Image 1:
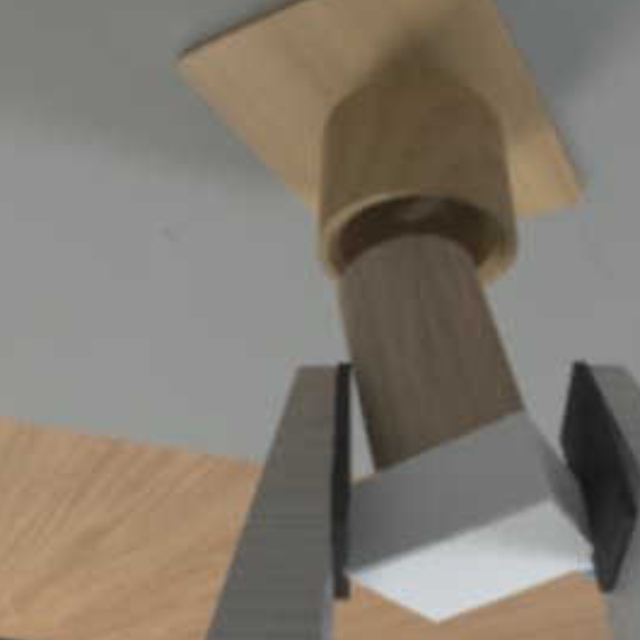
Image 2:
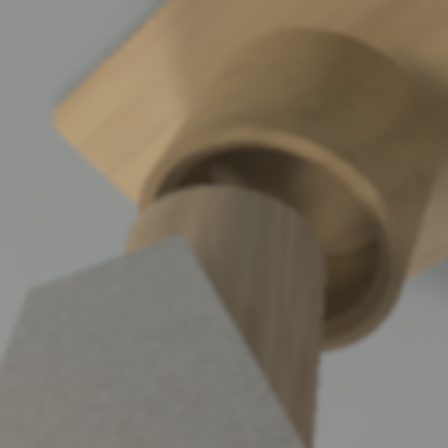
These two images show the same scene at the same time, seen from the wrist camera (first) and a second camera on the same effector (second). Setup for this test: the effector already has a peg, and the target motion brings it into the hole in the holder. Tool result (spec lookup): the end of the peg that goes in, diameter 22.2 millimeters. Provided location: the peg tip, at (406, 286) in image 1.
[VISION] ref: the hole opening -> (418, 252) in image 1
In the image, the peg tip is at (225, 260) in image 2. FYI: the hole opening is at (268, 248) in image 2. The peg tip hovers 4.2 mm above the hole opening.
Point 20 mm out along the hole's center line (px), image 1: (422, 366)
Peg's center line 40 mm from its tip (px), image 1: (470, 513)
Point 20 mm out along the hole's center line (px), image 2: (211, 366)
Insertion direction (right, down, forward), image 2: [0.41, -0.65, 0.64]
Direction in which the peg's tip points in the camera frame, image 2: [0.20, -0.76, 0.62]
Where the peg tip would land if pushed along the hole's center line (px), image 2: (236, 238)
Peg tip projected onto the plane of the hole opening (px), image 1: (405, 264)
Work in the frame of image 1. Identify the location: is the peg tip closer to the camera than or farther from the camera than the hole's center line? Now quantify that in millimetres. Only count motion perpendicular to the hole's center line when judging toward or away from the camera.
Farther, 3.1 mm
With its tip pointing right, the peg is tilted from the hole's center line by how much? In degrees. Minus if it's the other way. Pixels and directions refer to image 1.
-11
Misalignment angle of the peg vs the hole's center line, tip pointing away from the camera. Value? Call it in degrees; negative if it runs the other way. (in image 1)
8
